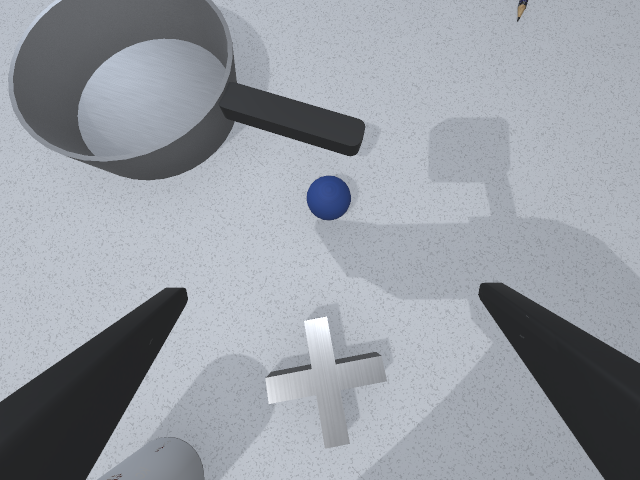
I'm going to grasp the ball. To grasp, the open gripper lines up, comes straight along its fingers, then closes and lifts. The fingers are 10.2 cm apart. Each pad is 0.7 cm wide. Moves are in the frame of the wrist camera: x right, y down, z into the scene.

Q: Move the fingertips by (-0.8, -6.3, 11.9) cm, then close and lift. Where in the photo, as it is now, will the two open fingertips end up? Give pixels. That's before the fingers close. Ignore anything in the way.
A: (246, 180) and (385, 178)

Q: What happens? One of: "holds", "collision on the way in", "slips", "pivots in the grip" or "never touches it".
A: slips

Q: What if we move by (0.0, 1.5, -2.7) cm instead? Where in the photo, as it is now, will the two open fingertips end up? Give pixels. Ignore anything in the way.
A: (143, 368) and (532, 363)

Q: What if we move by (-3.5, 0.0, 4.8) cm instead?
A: (159, 277) and (360, 274)

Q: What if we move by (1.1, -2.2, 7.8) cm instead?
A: (259, 234) and (429, 231)

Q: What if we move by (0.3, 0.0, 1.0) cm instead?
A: (206, 289) and (472, 285)

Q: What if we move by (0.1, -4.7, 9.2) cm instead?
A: (248, 197) and (406, 194)

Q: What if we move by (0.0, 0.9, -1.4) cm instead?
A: (167, 330) and (503, 325)
